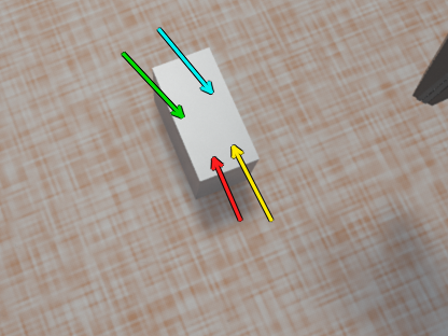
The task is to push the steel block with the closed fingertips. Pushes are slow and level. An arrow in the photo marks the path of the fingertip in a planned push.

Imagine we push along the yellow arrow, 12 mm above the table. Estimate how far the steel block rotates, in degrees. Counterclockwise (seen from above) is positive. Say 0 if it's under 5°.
18
